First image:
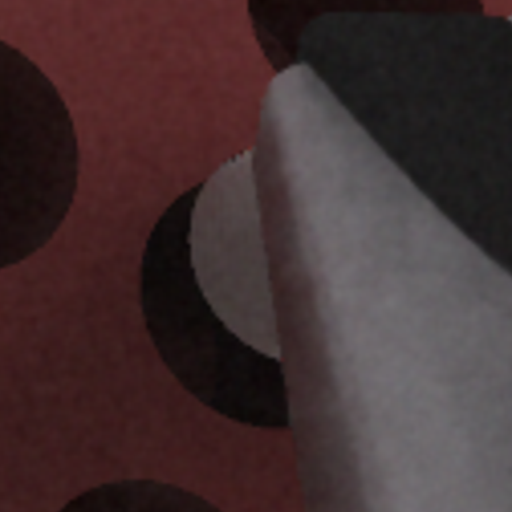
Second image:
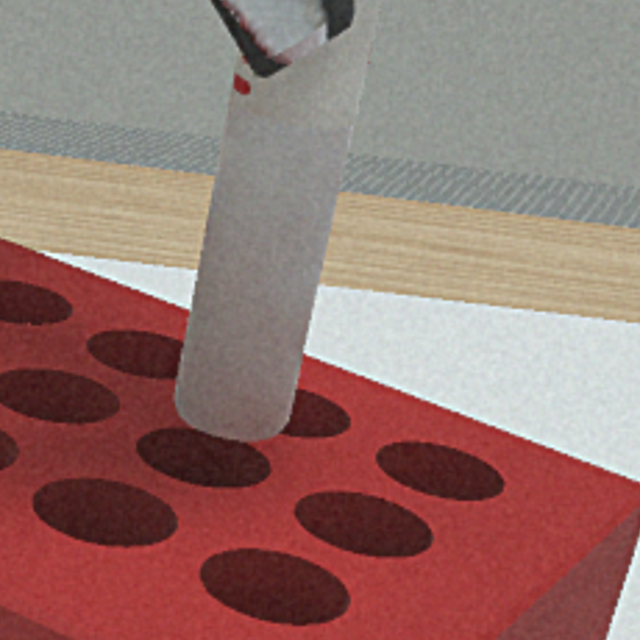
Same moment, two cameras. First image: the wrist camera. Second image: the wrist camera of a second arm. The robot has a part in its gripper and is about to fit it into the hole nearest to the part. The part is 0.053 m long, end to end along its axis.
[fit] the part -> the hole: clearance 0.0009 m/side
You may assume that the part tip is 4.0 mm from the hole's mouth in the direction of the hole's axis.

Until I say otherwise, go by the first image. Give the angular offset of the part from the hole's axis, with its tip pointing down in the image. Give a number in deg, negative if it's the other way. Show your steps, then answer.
Tip at (289, 255)
10 mm back along its center line: (376, 222)
If it were straight, that would be at (376, 222)
The difference has a component of 0.0 px up in the image
At about 25.75 px/mm, that's 0.0 / 25.75 = 0.0 mm
Its back end leans asin(0.0 / 10) = 0° that way
Answer: 0

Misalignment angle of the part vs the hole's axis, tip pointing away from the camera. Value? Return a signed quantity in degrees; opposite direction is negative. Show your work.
If it were straight, the part would be seen about 22° from end-on
It's seen about 22° from end-on
Its back end leans 22 - 22 = 0°
Answer: 0

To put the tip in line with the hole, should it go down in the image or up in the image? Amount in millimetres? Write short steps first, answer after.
Tip at (289, 255), hole at (263, 299)
Gap along the axis ≈ 4.0 mm
Pushed straight in, it lands at (259, 267)
Its miss has a component of 31.7 px up in the image
Scale that way ≈ 23.08 px/mm
Offset = 31.7 / 23.08 = 1.4 mm
Answer: 1.4 mm down
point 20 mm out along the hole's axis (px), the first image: (443, 237)
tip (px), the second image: (229, 417)
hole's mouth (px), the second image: (203, 457)
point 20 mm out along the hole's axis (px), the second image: (249, 229)
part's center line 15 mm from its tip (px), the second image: (264, 245)
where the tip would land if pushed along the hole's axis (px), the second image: (220, 460)
